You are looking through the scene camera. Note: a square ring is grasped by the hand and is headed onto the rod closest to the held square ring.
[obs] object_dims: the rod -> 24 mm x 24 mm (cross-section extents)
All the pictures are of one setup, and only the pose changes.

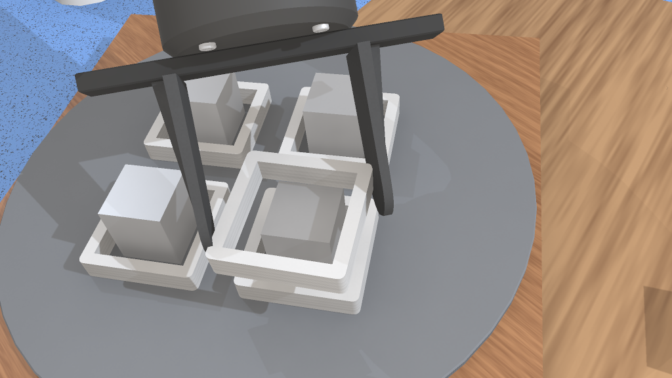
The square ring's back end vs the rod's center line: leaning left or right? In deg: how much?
2.0 degrees left
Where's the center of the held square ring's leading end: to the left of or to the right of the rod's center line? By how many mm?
3.2 mm left
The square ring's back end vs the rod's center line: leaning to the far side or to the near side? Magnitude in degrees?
1.4 degrees to the near side
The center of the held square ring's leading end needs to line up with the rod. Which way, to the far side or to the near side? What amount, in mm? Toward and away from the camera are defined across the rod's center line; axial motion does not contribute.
6.9 mm to the far side
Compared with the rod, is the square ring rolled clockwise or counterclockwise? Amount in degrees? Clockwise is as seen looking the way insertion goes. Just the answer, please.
2.1 degrees clockwise
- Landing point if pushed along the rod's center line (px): [297, 228]

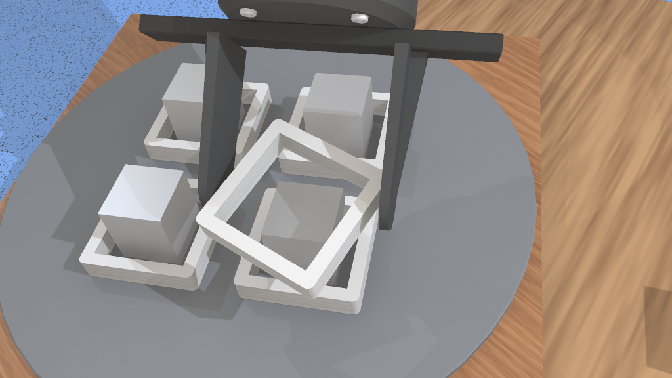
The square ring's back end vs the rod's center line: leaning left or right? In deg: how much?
3.9 degrees left
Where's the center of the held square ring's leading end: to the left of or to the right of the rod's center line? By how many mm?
2.1 mm left
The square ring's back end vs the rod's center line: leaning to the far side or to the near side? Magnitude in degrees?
10.5 degrees to the near side
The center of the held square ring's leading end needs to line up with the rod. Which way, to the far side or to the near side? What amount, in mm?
6.3 mm to the far side
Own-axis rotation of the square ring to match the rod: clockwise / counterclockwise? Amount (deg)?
22.9 degrees counterclockwise
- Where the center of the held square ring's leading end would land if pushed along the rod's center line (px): [299, 225]

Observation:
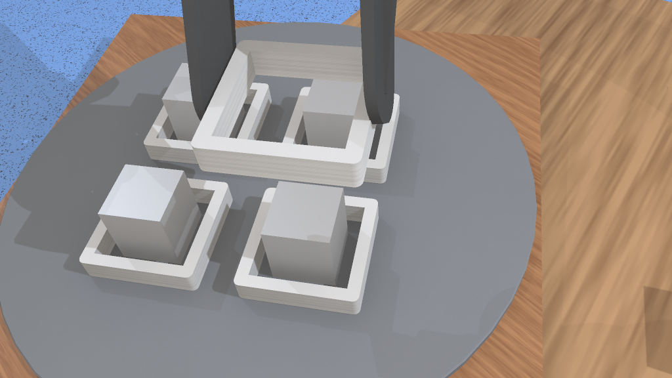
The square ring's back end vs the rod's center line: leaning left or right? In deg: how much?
0.2 degrees left
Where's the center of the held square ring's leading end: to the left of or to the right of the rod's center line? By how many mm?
3.5 mm right
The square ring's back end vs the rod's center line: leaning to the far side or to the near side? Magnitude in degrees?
0.4 degrees to the near side
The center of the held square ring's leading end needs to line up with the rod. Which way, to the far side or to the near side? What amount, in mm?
3.0 mm to the far side
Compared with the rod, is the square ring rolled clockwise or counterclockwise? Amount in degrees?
0.0 degrees
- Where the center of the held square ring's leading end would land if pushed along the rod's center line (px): [314, 215]

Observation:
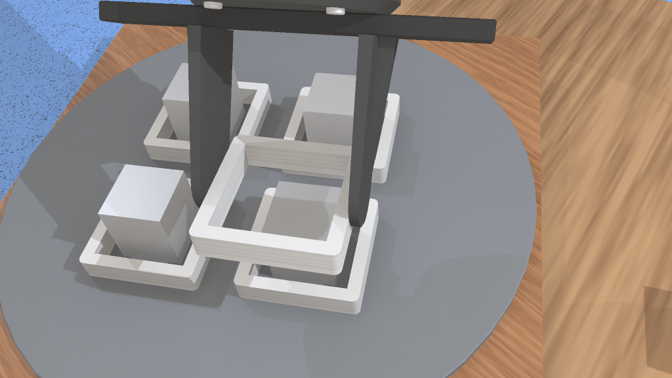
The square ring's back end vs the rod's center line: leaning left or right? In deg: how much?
2.5 degrees right
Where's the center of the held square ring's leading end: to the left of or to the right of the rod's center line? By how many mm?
5.7 mm left
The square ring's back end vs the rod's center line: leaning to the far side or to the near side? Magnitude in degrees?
3.8 degrees to the far side
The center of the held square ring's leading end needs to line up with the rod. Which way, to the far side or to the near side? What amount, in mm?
8.9 mm to the far side
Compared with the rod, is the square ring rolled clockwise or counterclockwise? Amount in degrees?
0.0 degrees
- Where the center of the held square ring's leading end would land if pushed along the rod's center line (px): [291, 234]

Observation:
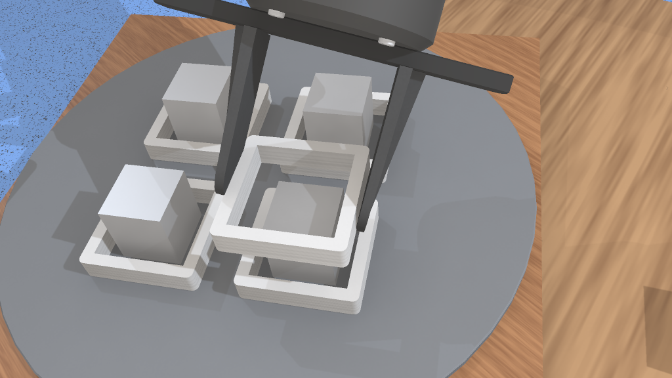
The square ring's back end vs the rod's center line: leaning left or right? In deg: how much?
0.0 degrees
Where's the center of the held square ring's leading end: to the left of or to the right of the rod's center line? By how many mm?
1.9 mm left
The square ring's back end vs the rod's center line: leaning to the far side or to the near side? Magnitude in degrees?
0.1 degrees to the near side
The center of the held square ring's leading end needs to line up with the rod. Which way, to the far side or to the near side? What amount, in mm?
2.5 mm to the near side
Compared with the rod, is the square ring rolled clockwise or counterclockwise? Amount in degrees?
0.0 degrees
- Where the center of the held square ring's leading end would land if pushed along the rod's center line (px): [296, 206]

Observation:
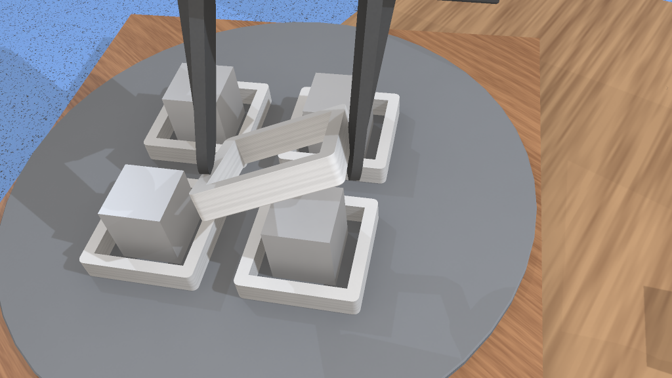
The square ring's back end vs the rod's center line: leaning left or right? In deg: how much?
10.0 degrees left
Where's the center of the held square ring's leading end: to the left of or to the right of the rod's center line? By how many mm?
3.8 mm left
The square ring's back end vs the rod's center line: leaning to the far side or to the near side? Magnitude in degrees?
27.4 degrees to the far side
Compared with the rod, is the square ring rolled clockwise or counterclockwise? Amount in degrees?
11.4 degrees counterclockwise
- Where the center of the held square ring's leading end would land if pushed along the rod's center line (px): [291, 211]

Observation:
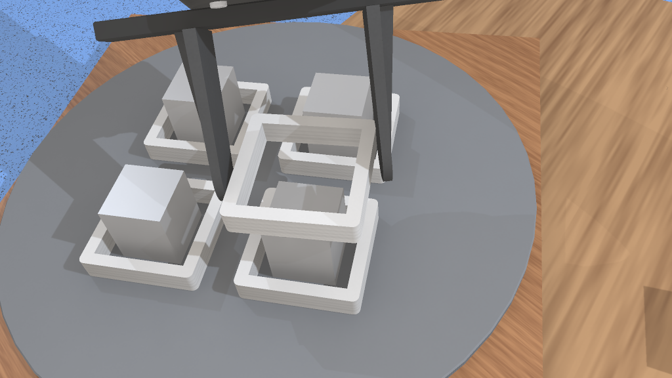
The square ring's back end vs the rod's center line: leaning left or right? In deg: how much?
1.3 degrees left
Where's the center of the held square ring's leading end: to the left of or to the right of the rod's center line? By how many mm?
2.4 mm right
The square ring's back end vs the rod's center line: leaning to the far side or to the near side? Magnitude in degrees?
2.1 degrees to the near side
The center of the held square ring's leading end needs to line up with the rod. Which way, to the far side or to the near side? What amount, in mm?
6.3 mm to the near side
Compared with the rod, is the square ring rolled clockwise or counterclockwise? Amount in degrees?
2.0 degrees counterclockwise
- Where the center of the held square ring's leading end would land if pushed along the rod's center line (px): [307, 195]

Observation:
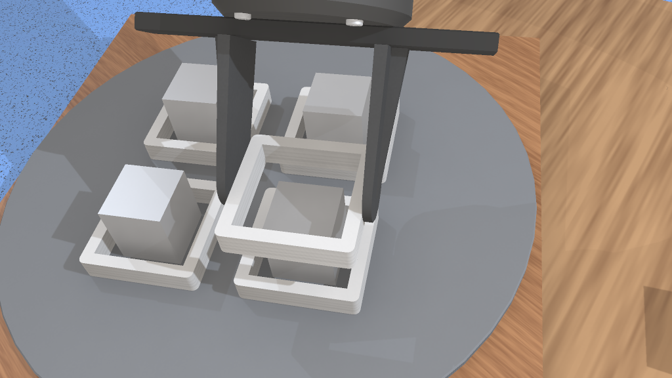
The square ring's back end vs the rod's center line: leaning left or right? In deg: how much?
0.0 degrees
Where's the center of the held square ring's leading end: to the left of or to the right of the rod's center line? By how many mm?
0.0 mm
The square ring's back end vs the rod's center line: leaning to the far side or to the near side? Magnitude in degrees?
0.0 degrees
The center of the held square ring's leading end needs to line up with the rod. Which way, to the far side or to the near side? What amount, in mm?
0.0 mm
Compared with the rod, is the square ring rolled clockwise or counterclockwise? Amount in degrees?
0.0 degrees
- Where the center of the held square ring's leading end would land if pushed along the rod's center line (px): [303, 210]
